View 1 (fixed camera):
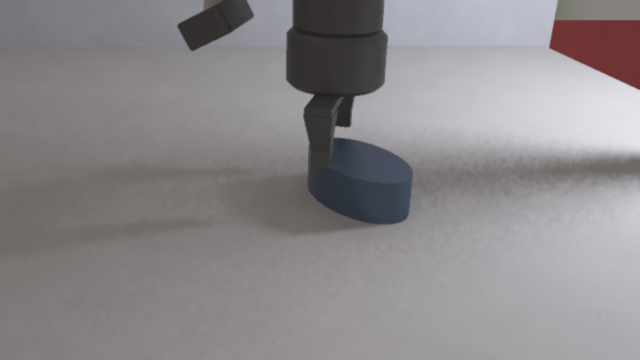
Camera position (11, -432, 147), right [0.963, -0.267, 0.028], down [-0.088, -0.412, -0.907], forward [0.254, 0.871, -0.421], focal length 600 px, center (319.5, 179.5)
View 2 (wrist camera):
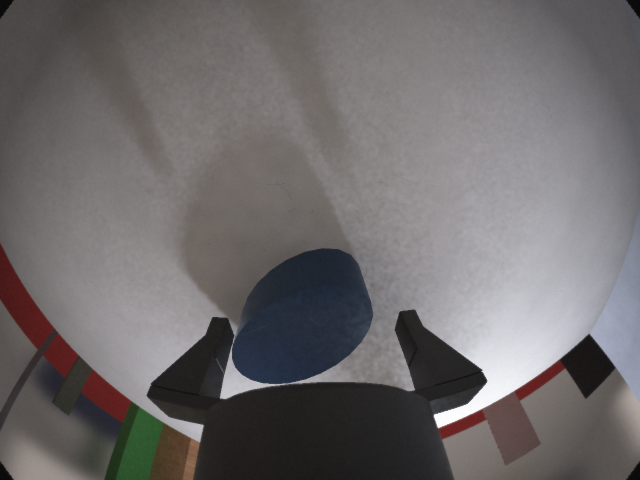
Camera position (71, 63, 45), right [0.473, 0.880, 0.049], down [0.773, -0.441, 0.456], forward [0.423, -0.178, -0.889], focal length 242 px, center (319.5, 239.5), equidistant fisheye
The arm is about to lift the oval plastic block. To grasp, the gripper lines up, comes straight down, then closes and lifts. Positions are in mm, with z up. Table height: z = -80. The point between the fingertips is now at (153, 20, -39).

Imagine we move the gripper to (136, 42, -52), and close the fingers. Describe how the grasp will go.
A finger catches its edge, and pushes it aside.

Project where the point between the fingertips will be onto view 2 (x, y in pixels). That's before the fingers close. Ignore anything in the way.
(335, 272)
